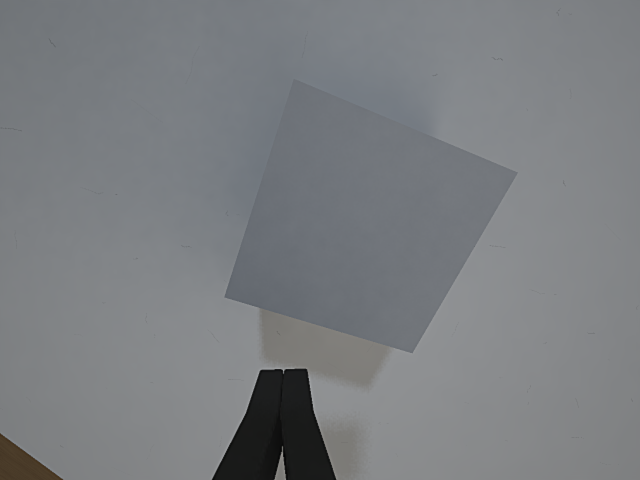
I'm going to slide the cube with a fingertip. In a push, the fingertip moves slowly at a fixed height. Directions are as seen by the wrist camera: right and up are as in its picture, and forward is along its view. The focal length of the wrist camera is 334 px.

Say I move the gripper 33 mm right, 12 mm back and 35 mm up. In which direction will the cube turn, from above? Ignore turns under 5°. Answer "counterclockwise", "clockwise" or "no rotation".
counterclockwise

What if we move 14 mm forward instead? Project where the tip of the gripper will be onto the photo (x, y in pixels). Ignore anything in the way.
(288, 375)

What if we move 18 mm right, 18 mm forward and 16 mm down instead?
(331, 408)

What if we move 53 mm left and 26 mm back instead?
(100, 428)

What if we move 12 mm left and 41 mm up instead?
(253, 281)

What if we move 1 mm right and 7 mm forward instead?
(289, 382)

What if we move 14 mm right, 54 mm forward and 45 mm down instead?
(321, 429)
